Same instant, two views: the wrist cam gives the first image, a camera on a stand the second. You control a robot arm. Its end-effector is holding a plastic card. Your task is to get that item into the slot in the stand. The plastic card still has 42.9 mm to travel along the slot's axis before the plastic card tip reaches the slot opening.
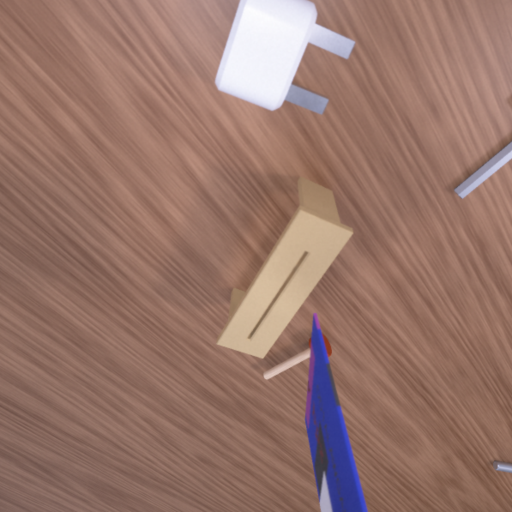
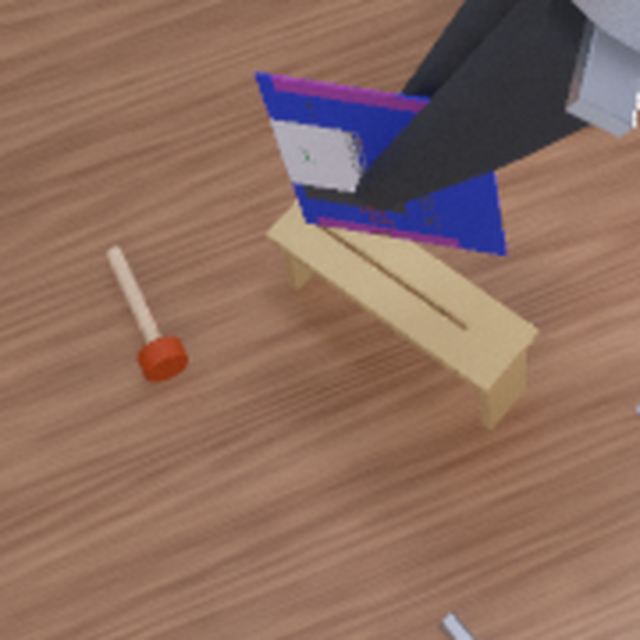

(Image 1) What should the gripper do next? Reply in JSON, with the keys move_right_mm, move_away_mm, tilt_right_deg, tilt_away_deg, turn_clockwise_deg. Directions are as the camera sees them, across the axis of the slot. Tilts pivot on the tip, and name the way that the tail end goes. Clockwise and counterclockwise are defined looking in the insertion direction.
{"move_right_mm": -11.2, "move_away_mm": 8.6, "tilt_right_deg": -6, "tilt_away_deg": -2, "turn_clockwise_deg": 26}
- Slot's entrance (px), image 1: x=275, y=299
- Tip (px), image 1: x=309, y=371
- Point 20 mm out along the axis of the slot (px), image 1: x=276, y=336
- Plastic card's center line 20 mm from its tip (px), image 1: x=322, y=432
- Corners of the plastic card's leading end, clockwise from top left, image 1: x=313, y=315, x=316, y=315, x=307, y=416, x=305, y=417
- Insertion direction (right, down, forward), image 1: [-0.05, -0.51, 0.86]
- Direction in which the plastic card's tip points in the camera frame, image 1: [-0.16, -0.53, 0.83]
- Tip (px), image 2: x=406, y=238
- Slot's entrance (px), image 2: x=390, y=274
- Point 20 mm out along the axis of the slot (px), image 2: x=385, y=239
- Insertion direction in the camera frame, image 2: [0.01, 0.54, 0.84]
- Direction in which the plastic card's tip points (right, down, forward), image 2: [0.05, 0.46, 0.89]
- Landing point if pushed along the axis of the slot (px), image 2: x=413, y=313
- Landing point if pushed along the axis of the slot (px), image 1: x=301, y=282
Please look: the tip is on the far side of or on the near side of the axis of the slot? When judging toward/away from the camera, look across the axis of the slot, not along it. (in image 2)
Near side
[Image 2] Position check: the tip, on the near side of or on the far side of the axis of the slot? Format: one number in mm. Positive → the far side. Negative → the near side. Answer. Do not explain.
-13
